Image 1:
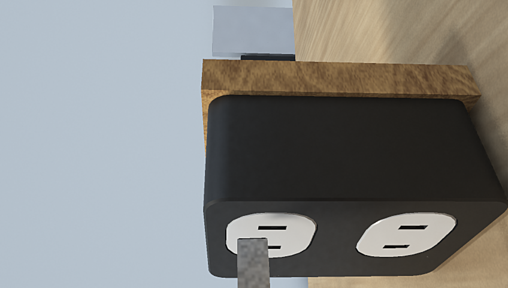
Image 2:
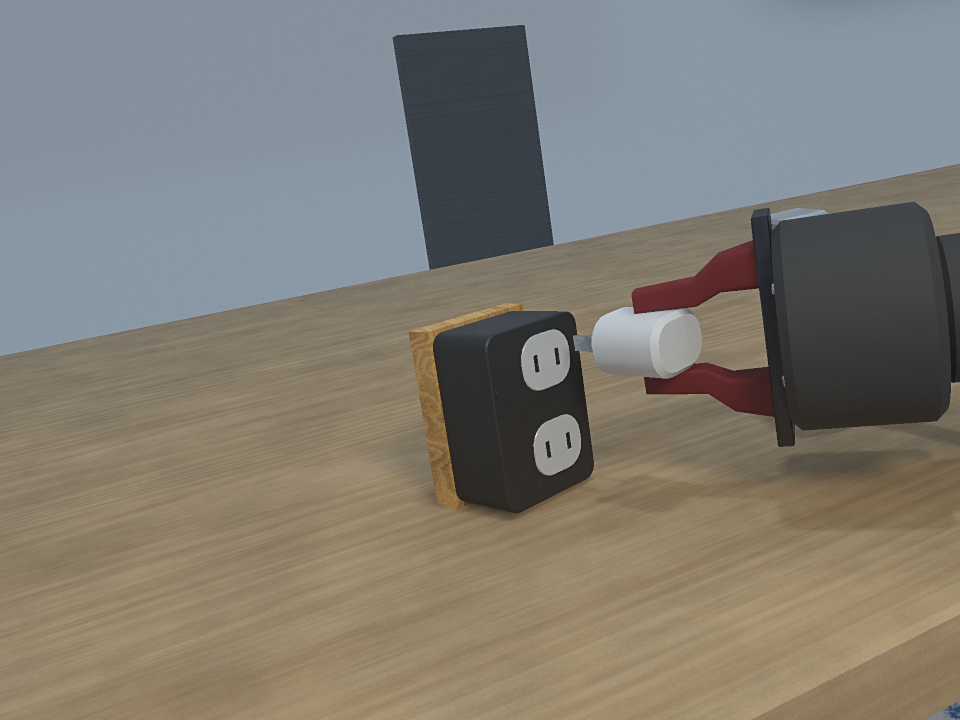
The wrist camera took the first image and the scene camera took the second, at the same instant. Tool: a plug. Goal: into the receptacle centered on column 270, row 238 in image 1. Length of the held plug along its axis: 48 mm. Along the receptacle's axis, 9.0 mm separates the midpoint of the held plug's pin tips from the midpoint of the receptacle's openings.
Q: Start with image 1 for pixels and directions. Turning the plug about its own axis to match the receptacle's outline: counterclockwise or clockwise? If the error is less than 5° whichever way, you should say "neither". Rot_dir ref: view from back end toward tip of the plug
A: neither
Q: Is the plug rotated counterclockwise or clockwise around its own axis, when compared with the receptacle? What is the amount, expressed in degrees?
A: counterclockwise, 3°
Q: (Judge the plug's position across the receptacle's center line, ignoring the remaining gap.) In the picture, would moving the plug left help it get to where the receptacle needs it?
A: No
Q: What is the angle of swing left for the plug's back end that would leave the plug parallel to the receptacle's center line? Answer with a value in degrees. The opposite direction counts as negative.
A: 0
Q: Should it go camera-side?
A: No.
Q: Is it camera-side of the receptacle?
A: Yes.
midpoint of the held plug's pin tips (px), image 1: (251, 249)
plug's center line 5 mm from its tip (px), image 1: (252, 272)
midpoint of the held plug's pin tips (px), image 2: (584, 338)
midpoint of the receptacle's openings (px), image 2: (546, 360)
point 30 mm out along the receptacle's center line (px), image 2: (603, 363)
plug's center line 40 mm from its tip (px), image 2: (664, 342)
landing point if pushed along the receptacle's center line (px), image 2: (568, 338)
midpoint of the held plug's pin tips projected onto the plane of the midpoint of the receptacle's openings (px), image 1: (250, 213)
